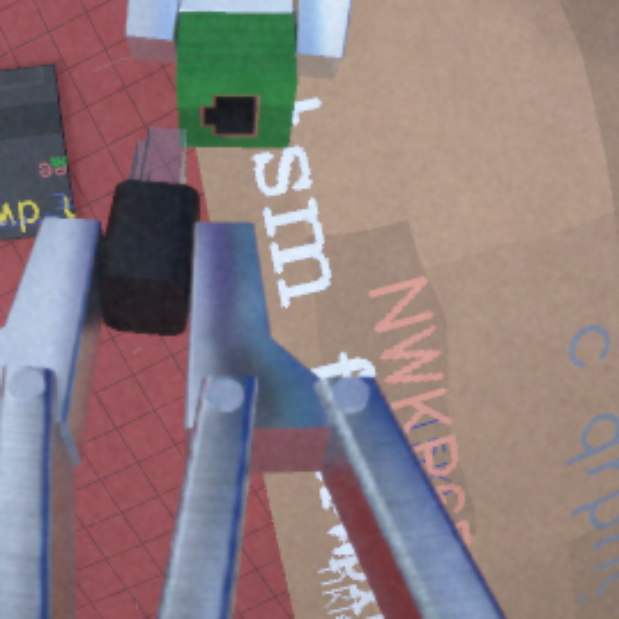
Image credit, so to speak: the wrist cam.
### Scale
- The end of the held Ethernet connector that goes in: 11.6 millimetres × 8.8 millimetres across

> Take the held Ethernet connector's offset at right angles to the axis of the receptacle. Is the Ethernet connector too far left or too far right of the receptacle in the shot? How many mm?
Left, 12 mm
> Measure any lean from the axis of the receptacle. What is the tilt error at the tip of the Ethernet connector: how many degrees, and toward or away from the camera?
13.9° away from the camera
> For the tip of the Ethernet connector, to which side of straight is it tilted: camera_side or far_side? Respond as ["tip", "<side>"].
["tip", "far_side"]
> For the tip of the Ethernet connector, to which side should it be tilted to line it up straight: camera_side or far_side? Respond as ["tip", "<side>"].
["tip", "camera_side"]
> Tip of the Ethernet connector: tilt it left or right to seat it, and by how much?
Left by 3.6°
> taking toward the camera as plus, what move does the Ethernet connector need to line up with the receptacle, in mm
+2 mm
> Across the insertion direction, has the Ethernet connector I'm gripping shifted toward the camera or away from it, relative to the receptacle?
It has shifted away from the camera.
